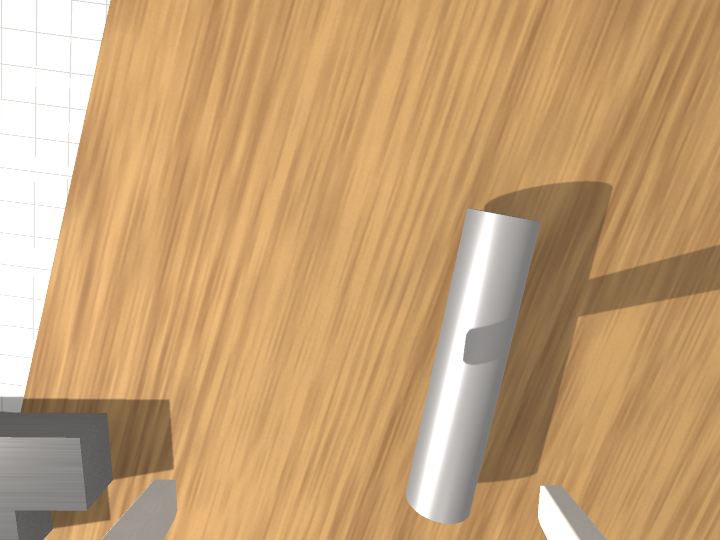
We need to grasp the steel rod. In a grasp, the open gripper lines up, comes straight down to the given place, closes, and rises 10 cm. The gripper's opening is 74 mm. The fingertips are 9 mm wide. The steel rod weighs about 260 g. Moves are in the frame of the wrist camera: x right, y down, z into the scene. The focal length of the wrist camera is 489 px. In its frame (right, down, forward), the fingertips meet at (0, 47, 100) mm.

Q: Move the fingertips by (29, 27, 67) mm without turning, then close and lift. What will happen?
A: It's held firmly, and lifts cleanly.

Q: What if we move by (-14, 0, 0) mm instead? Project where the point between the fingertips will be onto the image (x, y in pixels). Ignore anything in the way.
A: (287, 498)

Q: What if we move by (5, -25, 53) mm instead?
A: (373, 338)

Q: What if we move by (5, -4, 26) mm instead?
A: (375, 436)

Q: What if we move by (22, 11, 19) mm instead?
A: (446, 506)

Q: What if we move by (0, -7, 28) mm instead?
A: (358, 420)

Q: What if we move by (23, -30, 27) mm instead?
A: (447, 334)
